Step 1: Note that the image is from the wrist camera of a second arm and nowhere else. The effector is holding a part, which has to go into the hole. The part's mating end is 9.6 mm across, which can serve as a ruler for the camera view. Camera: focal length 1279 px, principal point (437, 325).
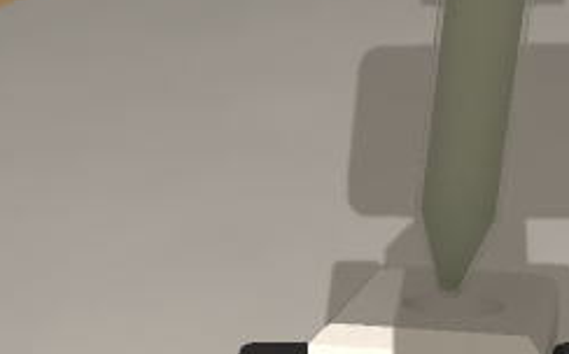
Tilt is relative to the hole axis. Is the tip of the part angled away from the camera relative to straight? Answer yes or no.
yes
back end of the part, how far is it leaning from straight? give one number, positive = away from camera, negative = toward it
-4°
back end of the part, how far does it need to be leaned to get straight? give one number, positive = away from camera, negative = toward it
+4°
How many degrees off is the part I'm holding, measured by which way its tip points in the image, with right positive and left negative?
-5°
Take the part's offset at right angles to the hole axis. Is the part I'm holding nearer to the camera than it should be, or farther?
It's farther than it should be.
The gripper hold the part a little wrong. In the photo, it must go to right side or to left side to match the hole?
Right side
